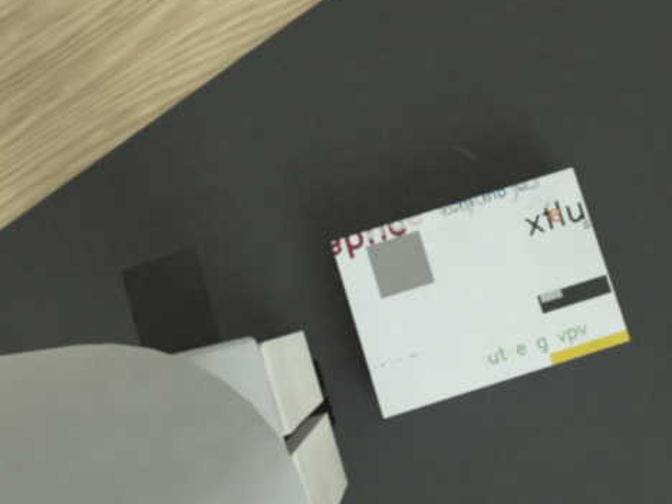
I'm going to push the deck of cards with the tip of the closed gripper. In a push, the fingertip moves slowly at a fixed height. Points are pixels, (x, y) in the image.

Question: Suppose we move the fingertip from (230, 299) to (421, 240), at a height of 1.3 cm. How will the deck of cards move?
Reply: It slides, and turns clockwise by about 15° (seen from above).
